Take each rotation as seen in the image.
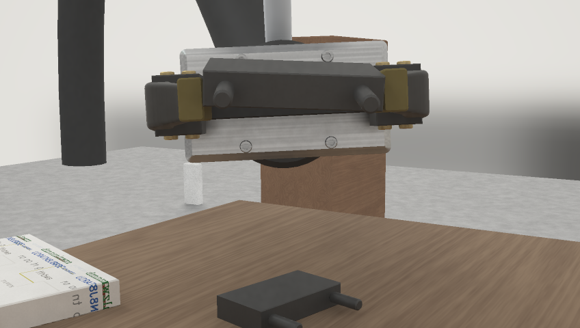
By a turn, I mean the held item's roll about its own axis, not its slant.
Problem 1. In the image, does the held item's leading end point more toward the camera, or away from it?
Toward
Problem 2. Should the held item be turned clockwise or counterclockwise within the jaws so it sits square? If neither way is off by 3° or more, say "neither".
Counterclockwise
